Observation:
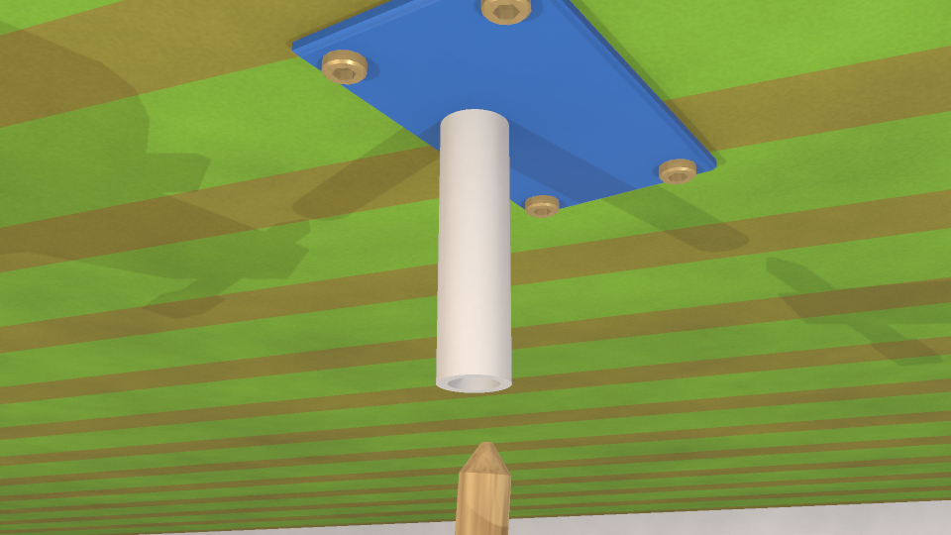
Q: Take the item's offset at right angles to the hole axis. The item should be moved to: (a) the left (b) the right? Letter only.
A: a

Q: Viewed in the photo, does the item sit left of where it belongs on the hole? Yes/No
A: No

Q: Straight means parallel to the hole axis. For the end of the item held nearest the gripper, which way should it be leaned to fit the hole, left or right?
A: right

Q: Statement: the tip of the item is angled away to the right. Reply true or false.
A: true

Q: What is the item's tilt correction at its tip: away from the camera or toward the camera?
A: The tip needs 7° away from the camera.

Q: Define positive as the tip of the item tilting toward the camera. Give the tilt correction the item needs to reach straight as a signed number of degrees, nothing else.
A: -7

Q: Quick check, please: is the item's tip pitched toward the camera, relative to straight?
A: Yes

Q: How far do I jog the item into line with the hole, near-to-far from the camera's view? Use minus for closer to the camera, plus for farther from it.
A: +2.4 mm

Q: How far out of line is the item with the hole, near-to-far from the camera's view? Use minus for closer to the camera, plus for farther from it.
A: -2.4 mm

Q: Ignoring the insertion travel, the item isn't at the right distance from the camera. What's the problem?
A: It's too close to the camera.
